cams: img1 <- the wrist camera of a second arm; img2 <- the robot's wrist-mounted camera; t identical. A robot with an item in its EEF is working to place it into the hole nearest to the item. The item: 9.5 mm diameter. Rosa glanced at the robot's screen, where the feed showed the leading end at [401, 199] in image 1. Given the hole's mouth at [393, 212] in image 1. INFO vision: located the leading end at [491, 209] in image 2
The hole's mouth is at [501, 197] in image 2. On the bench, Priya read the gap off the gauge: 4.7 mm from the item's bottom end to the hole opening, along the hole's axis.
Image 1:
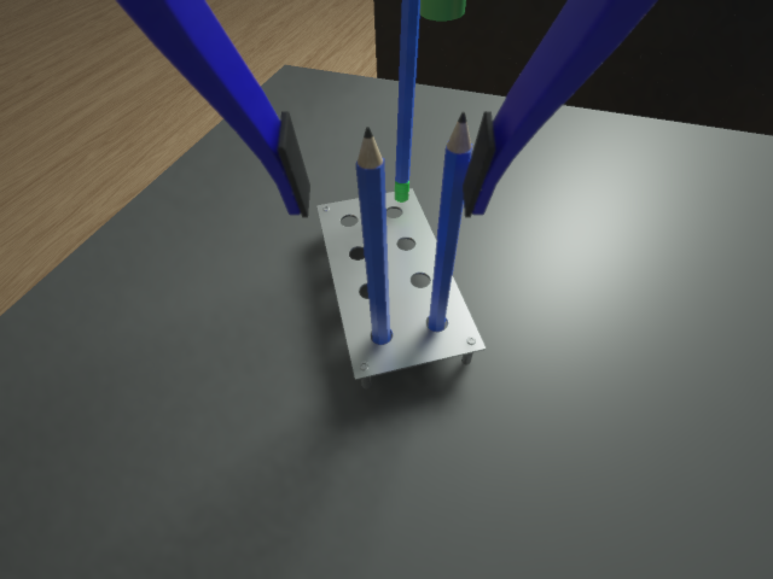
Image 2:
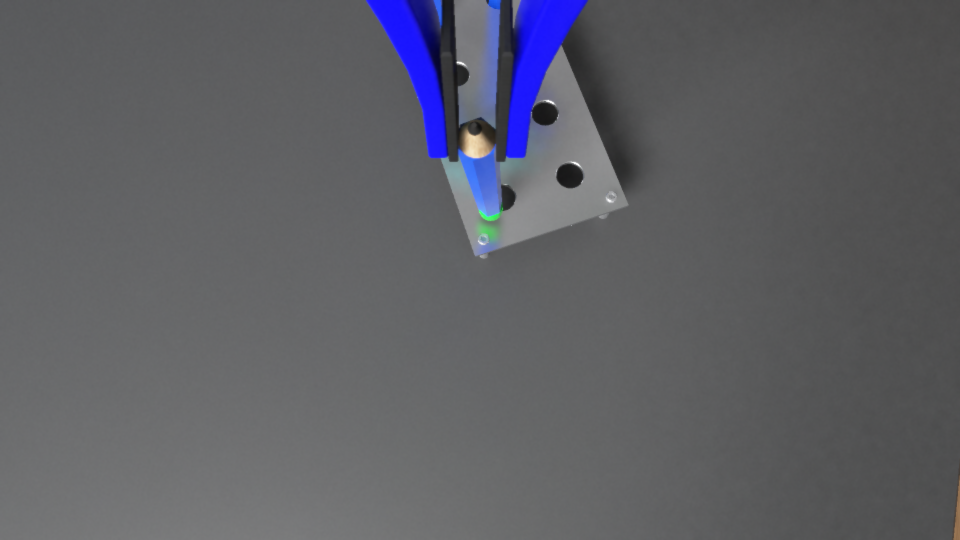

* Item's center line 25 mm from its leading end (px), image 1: [403, 163]
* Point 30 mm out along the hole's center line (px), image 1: [393, 173]
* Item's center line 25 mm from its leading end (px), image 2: [489, 200]
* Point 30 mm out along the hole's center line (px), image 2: [503, 168]
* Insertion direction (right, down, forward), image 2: [0.02, 0.24, 0.97]
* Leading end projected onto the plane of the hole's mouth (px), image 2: [490, 213]
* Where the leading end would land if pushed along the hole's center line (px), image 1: [401, 205]
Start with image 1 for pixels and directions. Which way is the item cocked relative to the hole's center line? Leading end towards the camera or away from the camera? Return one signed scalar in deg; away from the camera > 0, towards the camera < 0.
-12.5
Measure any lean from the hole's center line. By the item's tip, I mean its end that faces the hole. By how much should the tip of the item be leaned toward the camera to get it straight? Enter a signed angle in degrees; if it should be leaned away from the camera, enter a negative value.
-12.5°
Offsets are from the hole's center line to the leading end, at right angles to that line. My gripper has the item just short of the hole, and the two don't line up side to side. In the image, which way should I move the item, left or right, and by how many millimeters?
Left, 5.0 mm
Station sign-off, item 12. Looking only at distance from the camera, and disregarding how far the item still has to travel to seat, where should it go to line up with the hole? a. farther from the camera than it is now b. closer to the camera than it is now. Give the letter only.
b
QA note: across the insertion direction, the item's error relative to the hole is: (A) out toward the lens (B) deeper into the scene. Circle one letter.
B
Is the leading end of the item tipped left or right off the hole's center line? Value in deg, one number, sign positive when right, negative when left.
-2.6
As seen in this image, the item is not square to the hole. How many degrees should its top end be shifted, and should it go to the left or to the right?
2.6 degrees, to the left
